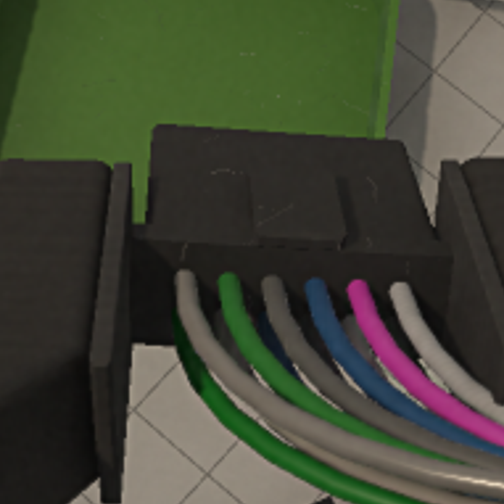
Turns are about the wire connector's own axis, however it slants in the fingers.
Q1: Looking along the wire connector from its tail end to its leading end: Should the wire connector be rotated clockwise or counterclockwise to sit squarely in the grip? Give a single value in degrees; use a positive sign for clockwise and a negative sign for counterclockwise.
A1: -5
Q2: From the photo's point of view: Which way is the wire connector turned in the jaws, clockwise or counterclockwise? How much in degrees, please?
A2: clockwise, 5°
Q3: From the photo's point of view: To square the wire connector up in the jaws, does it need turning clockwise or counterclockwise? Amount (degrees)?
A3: counterclockwise, 5°
